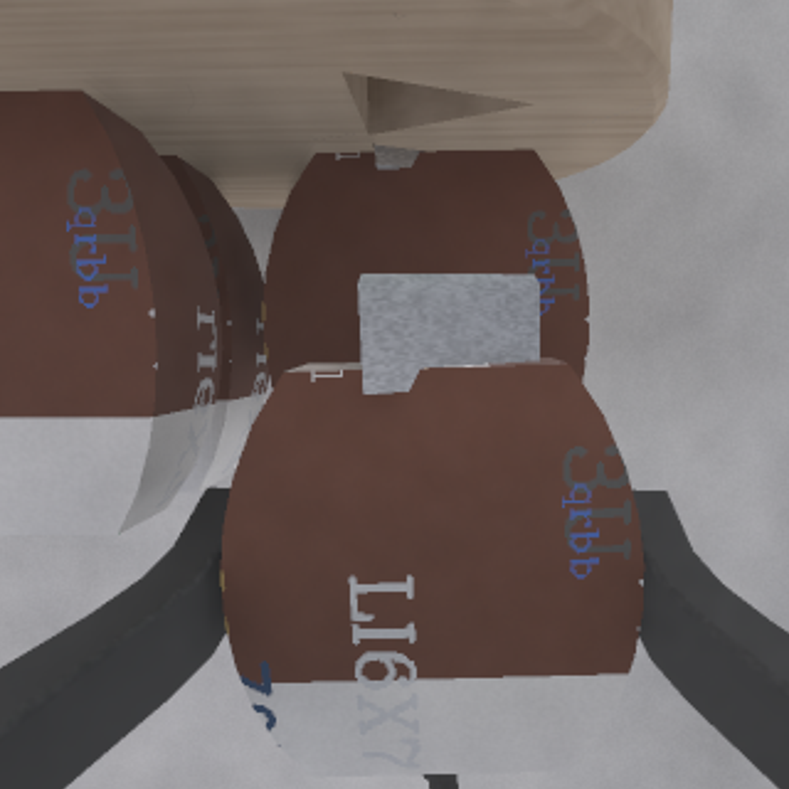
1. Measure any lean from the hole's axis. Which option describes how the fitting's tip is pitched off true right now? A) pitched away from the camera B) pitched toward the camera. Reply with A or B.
B
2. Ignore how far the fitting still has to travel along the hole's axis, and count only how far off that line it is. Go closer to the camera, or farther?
Farther.
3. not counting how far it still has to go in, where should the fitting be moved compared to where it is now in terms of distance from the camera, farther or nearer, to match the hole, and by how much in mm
farther, 4.7 mm
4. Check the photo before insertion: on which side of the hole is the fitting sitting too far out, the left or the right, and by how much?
The right, 0.9 mm
